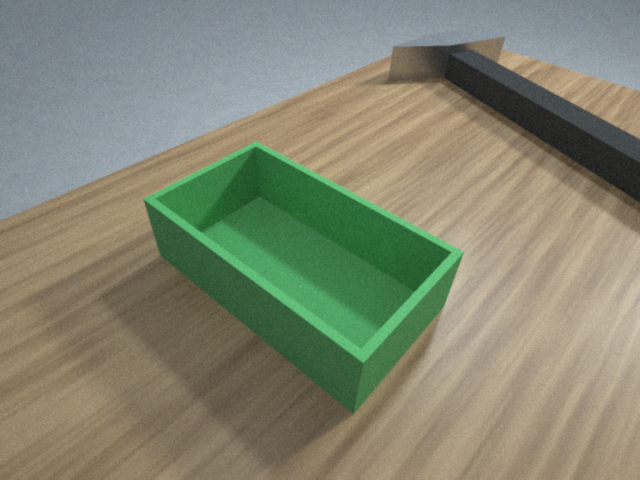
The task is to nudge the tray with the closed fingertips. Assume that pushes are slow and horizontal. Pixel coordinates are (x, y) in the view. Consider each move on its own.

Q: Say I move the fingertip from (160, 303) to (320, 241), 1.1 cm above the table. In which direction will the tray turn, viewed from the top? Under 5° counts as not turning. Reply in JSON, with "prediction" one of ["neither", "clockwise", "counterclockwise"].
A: {"prediction": "clockwise"}

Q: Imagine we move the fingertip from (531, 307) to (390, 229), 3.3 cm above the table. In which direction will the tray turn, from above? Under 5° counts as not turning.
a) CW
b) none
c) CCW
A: c

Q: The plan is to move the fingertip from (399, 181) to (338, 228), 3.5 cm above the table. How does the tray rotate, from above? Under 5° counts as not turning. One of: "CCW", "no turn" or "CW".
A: CW

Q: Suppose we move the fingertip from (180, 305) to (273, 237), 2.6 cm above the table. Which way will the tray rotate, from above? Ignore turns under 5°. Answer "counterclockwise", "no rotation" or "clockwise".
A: clockwise
